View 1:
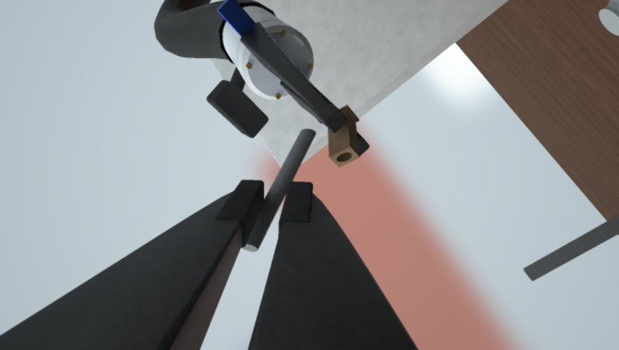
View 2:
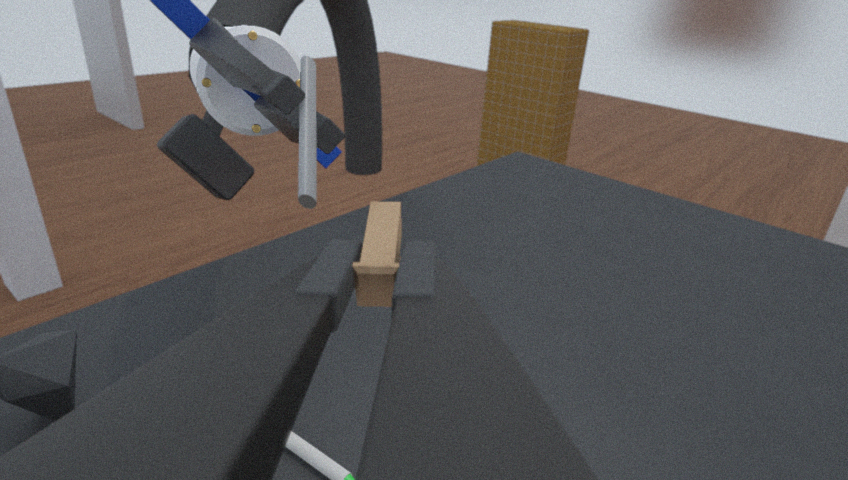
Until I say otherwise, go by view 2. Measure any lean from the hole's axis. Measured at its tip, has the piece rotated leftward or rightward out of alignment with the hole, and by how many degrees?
Rightward, 12°
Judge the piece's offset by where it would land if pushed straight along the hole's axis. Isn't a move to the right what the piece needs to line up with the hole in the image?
Yes
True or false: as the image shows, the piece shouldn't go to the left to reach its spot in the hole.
True
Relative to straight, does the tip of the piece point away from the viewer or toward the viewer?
away
